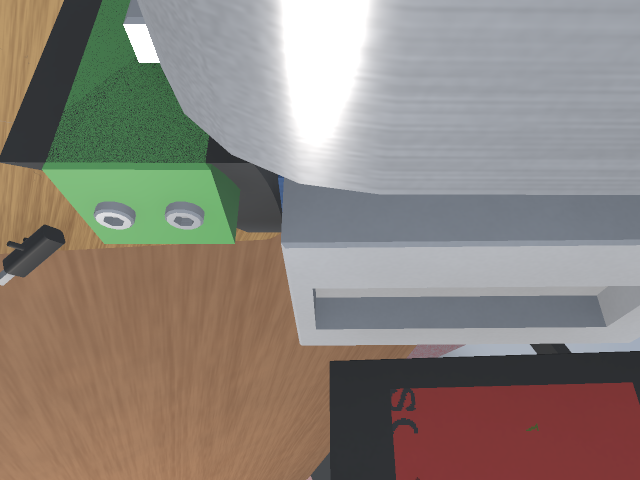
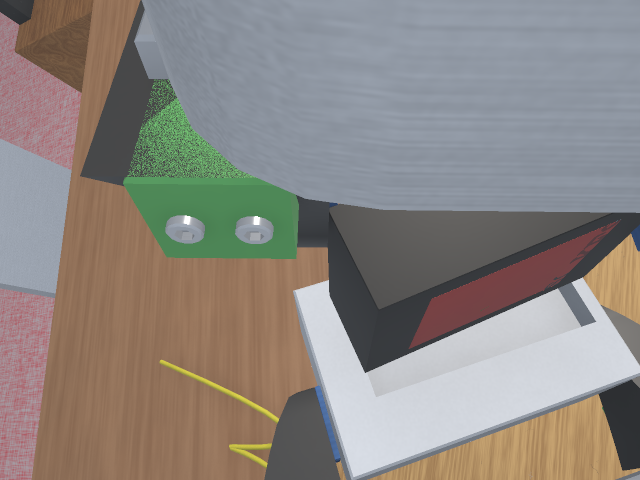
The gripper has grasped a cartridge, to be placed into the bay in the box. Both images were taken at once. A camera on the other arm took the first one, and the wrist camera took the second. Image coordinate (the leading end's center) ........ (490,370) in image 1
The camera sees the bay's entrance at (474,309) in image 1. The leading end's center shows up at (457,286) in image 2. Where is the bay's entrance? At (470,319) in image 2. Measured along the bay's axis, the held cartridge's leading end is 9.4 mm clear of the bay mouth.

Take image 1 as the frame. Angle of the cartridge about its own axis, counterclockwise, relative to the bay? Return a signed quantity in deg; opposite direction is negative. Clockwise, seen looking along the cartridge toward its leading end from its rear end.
5

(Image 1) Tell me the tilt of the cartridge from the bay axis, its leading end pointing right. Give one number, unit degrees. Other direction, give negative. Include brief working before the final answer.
Leading end at (490,370)
10 mm back along its center line: (500,427)
If it were straight, that would be at (500,427)
The difference has a component of 0.0 px left
At about 6.03 px/mm, that's 0.0 / 6.03 = 0.0 mm
Its rear end leans asin(0.0 / 10) = 0° that way
Answer: 0

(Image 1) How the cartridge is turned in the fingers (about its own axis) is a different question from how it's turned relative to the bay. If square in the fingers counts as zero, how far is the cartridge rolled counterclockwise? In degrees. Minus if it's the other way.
23

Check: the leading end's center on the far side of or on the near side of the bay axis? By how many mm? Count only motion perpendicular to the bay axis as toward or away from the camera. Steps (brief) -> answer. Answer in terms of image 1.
Image 1: leading end at (490,370), bay at (474,309)
Image 2: leading end at (457,286), bay at (470,319)
Let g be the gap along the axis, d the offset away from image 1's camera, and s the offset to the right in image 1
s ≈ 1.0 mm
In image 1 it looks 11.2 mm out along the axis: 0.94 g + 0.34 d = 11.2
In image 2 it looks -6.9 mm across the axis (right is positive): -0.97 d - 0.24 s = -6.9
Solving: g = 9.4 mm, d = 6.9 mm
Answer: far side, 6.9 mm

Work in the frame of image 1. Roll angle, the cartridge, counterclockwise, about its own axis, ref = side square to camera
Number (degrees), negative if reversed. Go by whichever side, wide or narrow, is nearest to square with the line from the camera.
-14
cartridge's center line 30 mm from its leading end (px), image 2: (493,220)
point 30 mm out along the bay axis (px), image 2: (508,267)
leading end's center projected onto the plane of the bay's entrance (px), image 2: (449,301)
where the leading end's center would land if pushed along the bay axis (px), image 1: (482,321)
